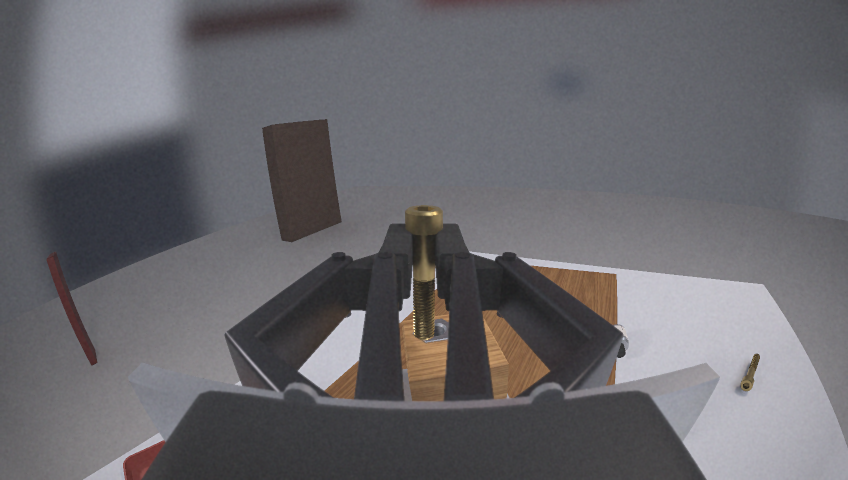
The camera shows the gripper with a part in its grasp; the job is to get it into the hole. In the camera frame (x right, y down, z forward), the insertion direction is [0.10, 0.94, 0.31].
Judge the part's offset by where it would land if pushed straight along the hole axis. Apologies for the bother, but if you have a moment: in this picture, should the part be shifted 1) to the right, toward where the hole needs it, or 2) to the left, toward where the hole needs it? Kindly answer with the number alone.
1

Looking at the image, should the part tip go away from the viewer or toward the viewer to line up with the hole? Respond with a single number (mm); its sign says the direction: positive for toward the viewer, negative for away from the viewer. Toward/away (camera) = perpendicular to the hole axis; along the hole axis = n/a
-20.5

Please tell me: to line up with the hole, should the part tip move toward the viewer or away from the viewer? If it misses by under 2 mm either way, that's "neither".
Away

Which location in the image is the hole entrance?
(434,329)

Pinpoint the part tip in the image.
(424,334)

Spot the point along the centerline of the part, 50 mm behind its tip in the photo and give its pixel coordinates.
(424,234)

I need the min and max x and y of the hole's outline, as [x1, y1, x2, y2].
[424, 324, 444, 334]

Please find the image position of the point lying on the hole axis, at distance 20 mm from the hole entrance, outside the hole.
(431,297)

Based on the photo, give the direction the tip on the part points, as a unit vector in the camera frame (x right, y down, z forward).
[0.00, 0.95, 0.32]

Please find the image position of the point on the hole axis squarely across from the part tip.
(432,312)

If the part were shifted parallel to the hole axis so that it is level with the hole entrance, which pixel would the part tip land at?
(426,353)

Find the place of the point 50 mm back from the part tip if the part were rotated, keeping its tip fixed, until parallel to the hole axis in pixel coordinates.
(412,235)
